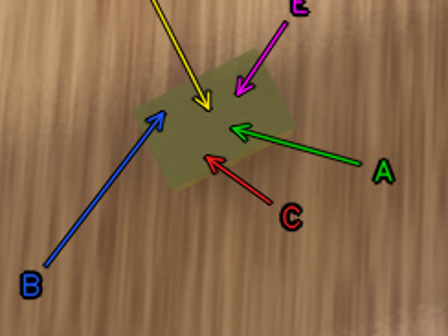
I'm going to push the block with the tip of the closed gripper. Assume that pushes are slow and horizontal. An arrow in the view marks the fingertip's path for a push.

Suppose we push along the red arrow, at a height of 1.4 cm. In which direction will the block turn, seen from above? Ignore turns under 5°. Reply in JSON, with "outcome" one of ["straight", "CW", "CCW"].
{"outcome": "CW"}
